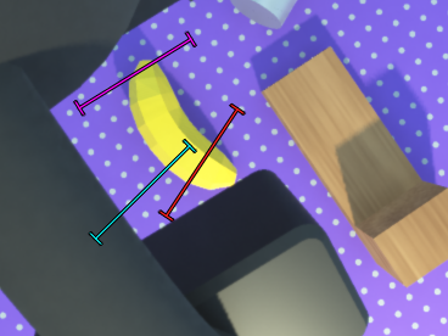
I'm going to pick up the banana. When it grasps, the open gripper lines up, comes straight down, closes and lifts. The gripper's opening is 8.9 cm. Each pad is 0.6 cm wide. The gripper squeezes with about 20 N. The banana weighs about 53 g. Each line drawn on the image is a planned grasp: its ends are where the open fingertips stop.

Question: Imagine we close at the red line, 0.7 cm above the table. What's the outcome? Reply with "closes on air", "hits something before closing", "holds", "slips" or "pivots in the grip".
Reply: holds
